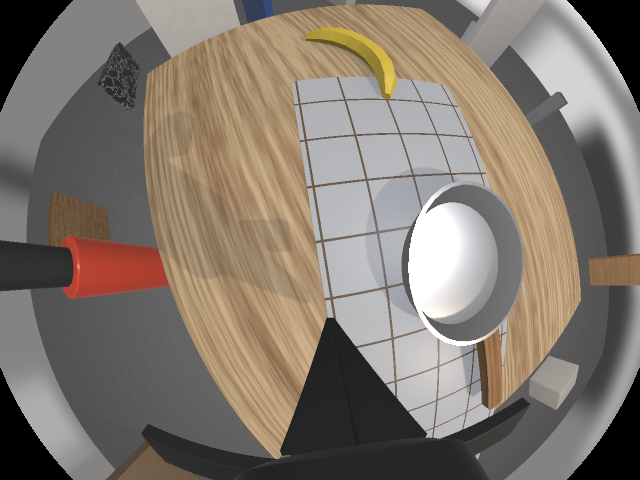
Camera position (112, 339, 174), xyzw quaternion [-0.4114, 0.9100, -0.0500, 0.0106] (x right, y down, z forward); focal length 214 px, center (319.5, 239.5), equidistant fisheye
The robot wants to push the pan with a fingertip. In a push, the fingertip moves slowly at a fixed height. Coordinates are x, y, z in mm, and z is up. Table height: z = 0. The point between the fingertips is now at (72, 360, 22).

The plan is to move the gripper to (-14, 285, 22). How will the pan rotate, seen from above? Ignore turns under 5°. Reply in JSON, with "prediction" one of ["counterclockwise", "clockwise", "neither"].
{"prediction": "counterclockwise"}

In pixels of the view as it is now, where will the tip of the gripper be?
(459, 325)

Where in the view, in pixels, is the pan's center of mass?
(467, 272)

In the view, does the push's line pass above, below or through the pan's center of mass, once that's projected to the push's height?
Below it

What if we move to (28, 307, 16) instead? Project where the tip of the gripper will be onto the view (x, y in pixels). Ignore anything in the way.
(414, 311)

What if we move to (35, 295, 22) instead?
(422, 296)
